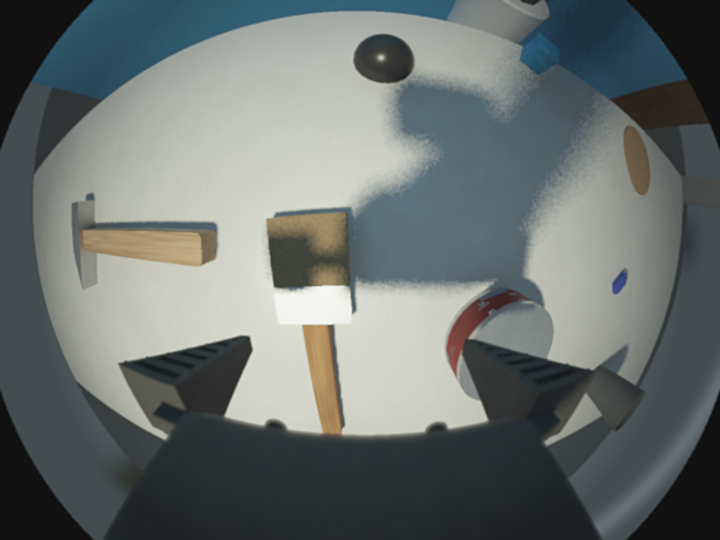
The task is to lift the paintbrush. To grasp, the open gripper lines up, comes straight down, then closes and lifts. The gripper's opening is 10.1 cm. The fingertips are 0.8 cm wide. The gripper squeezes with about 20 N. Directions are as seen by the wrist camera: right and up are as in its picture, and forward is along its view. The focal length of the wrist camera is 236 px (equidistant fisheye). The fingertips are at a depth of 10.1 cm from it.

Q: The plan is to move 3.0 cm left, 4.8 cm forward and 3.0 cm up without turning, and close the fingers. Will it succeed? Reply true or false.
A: true

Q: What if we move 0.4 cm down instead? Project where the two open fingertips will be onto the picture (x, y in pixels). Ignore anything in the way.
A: [252, 350] and [462, 353]

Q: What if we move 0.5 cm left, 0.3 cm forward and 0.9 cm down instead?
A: [248, 357] and [450, 363]

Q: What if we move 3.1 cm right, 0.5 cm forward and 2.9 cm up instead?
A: [314, 283] and [512, 284]

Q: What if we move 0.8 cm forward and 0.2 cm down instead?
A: [258, 342] and [456, 345]

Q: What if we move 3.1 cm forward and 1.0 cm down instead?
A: [274, 344] and [441, 347]

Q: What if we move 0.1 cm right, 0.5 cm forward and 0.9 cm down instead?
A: [260, 356] and [459, 359]

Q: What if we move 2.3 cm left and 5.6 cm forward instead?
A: [256, 318] and [398, 323]

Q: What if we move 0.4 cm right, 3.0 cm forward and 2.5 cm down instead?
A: [282, 366] and [445, 368]
